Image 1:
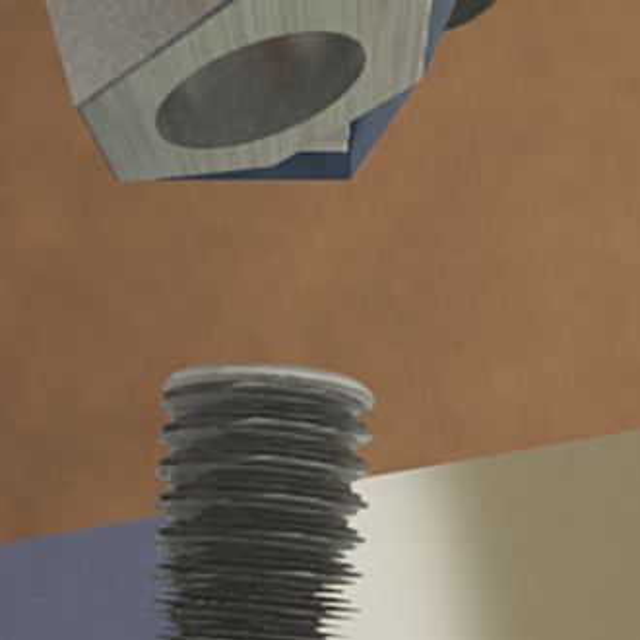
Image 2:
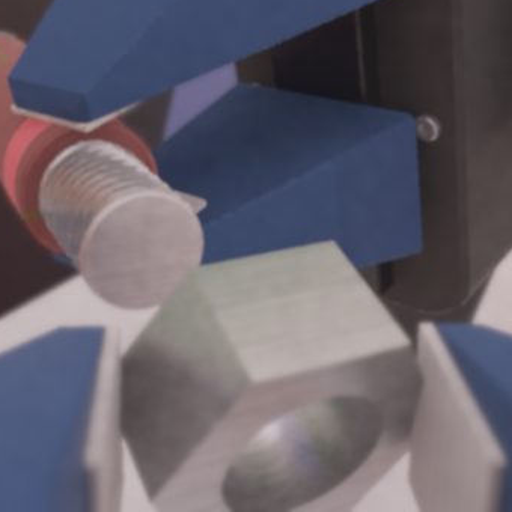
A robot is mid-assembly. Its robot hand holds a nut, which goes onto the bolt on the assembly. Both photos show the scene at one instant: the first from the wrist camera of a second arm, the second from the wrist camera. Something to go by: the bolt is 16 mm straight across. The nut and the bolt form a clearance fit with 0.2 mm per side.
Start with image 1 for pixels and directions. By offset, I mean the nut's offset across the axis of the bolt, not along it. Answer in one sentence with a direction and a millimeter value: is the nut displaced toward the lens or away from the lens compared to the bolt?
It is displaced 2.7 mm toward the lens.
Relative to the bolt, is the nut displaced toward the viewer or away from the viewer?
Toward the viewer
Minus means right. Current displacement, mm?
2.4 mm
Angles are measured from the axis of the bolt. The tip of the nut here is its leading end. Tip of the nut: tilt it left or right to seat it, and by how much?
Left by 20°
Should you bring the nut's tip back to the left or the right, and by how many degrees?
The left, 20°
